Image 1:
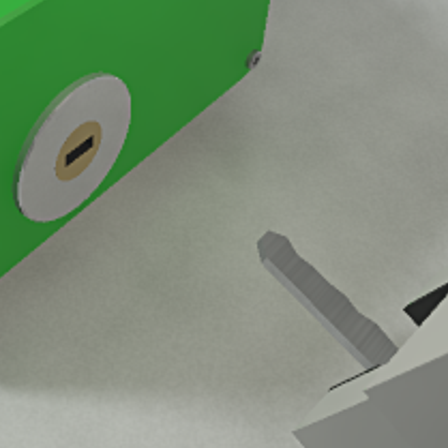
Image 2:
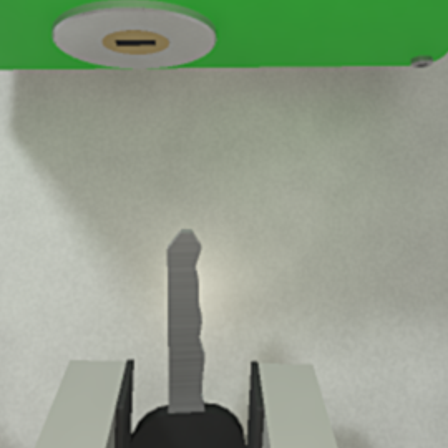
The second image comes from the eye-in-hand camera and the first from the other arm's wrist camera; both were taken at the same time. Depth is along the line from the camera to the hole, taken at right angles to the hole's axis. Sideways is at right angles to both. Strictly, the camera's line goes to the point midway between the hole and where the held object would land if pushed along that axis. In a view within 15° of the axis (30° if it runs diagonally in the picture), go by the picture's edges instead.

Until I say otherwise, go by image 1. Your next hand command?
Tilt the gripped item's tail end 13° toward the top of the picture and 17° toward the viewer, pivoting on its tip. Shift the gripped item 5 mm toward the bottom of the picture and 9 mm toward the viewer. Then guide it straight in.
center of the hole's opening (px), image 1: [78, 151]
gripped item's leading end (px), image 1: [262, 236]
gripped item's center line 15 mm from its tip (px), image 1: [326, 301]
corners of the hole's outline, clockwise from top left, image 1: [64, 155], [92, 134], [92, 146], [64, 167]
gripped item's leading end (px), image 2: [186, 231]
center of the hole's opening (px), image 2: [135, 42]
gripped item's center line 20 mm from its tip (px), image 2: [187, 339]
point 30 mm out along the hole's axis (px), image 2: [133, 201]
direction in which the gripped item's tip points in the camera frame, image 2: [0.00, -1.00, -0.05]
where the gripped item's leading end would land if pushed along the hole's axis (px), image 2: [184, 49]
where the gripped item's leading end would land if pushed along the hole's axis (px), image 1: [111, 140]
